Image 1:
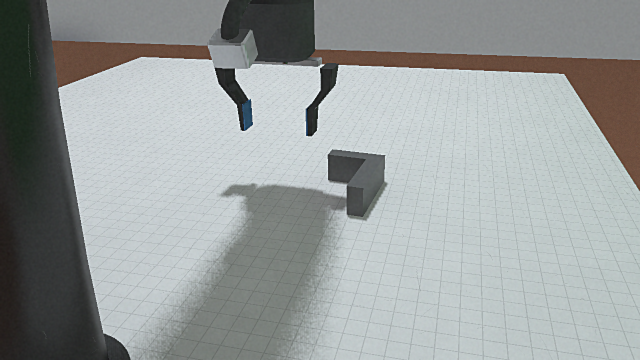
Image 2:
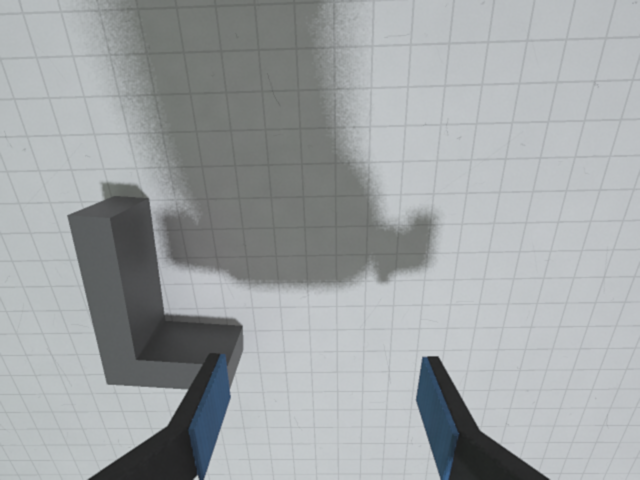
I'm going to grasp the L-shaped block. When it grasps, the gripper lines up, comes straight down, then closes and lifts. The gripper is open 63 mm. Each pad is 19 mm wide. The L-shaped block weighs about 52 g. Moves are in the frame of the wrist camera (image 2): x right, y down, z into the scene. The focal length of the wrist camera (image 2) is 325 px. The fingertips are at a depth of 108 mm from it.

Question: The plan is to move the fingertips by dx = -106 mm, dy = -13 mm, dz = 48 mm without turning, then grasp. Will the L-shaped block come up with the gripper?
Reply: Yes.
